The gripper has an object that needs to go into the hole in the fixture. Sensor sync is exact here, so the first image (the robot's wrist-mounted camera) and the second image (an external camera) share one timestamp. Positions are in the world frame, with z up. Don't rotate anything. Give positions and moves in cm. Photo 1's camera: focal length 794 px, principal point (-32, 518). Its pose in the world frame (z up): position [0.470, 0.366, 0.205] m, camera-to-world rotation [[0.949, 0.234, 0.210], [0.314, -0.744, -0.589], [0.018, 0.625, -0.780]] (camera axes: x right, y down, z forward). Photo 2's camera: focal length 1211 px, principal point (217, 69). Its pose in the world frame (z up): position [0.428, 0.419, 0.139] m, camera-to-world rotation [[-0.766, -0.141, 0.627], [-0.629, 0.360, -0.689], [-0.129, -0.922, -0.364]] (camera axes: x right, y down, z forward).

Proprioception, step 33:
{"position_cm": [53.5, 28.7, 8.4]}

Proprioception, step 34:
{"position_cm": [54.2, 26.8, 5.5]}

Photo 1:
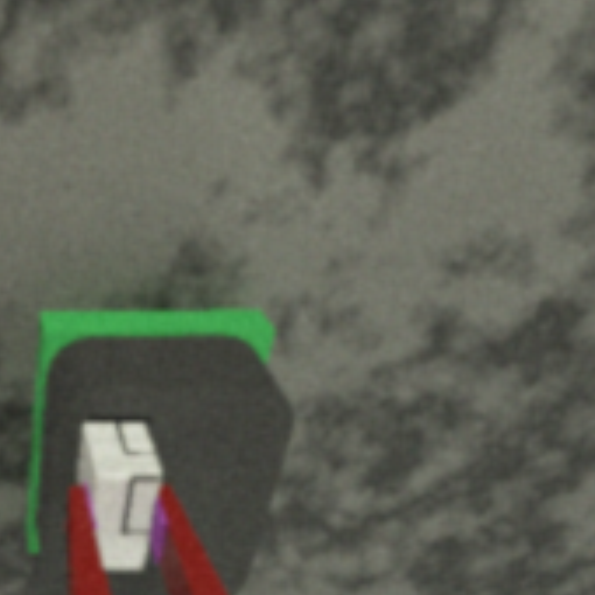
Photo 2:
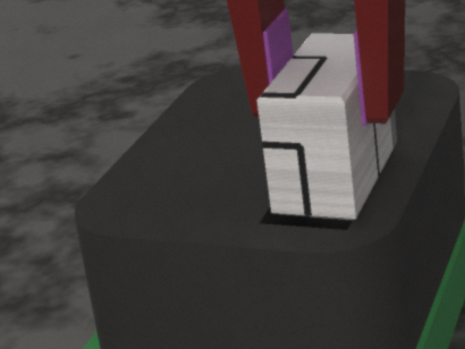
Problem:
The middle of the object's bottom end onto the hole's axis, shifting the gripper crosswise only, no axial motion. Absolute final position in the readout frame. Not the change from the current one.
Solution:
[54.3, 26.9, 5.5]
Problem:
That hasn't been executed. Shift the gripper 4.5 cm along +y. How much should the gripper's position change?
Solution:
[0.0, 4.5, 0.0]
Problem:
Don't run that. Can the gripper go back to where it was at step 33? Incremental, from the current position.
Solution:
[-0.7, 1.9, 2.9]
